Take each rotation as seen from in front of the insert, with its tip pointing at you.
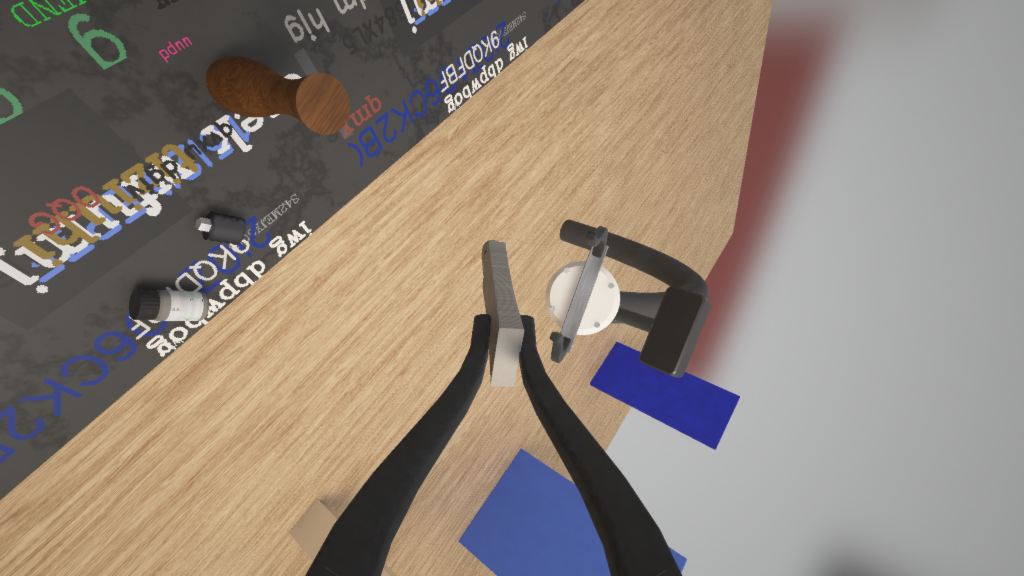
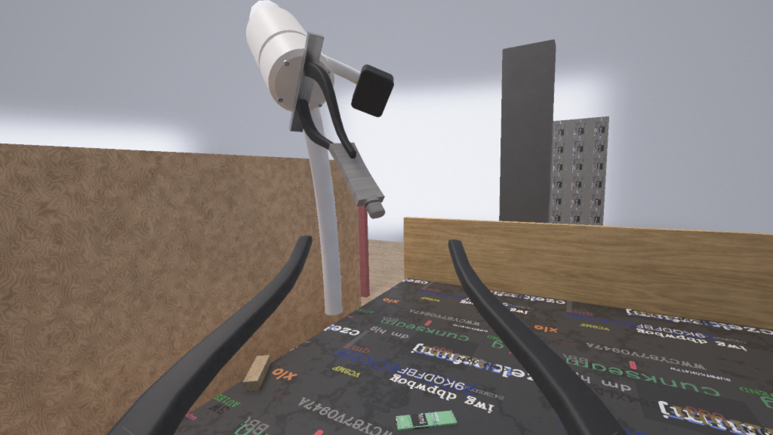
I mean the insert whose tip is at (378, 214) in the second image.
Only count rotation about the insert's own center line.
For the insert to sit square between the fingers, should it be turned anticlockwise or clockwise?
clockwise
